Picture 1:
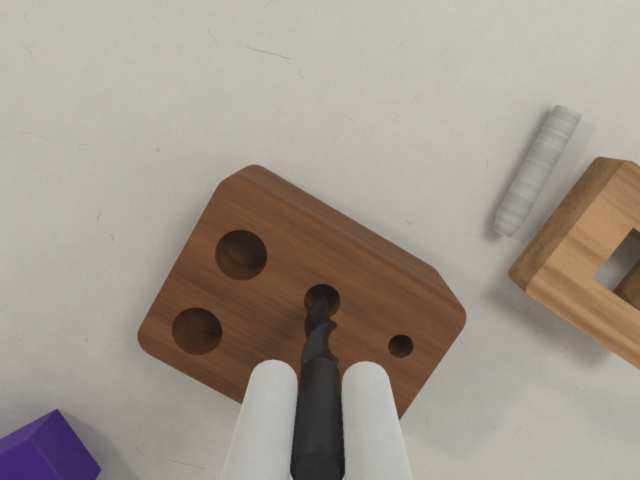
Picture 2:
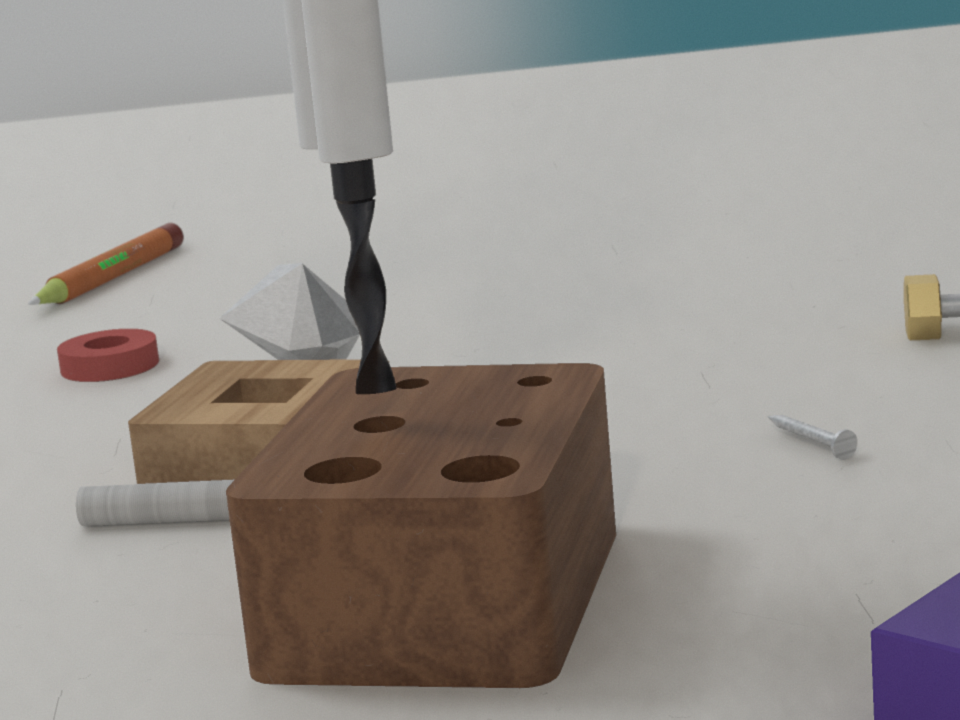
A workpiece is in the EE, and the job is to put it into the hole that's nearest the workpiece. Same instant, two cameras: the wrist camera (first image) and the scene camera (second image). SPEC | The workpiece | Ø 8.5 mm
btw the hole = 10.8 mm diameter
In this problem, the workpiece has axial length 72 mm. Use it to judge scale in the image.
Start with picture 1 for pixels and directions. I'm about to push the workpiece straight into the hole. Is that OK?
Yes. It's lined up and straight, so guide it straight in.
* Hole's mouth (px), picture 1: [322, 301]
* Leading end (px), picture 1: [321, 309]
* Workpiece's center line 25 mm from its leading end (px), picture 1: [320, 346]
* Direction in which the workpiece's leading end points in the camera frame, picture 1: [0.01, -0.22, 0.98]
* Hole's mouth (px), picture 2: [379, 424]
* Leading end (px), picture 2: [376, 390]
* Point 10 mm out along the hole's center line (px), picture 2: [374, 377]
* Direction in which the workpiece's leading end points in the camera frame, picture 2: [0.09, 0.96, 0.28]
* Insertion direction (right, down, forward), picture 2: [0.09, 0.96, 0.28]
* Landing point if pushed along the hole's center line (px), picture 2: [379, 424]
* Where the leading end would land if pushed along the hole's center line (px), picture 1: [321, 301]
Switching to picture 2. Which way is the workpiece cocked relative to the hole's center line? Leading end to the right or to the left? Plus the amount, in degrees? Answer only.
0°
